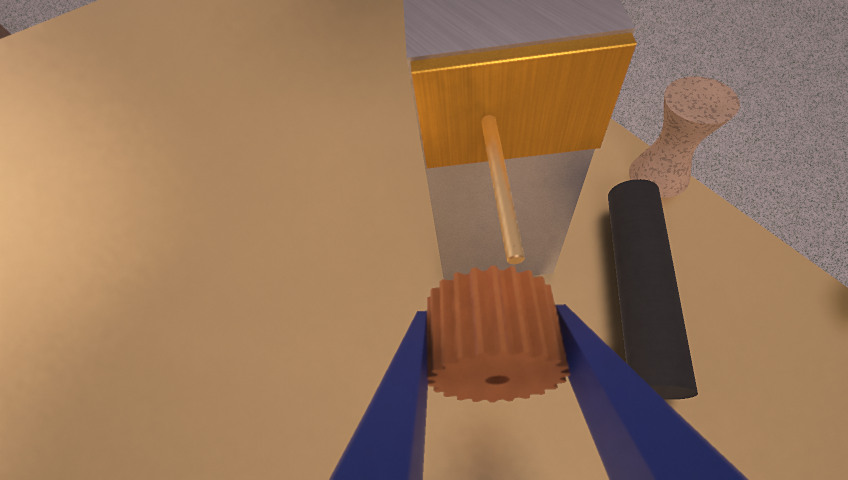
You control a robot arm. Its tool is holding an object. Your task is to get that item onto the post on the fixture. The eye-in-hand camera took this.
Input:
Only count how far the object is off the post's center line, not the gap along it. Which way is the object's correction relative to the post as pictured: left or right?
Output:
Right
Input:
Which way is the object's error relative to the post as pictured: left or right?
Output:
Left
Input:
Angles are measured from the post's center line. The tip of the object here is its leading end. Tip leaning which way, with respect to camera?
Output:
Away from the camera.
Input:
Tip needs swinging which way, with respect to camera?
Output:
Toward the camera.
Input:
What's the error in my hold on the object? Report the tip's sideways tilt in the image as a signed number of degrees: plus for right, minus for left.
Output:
1.7°
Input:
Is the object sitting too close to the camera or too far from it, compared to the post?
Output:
Too close
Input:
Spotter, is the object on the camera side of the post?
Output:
Yes
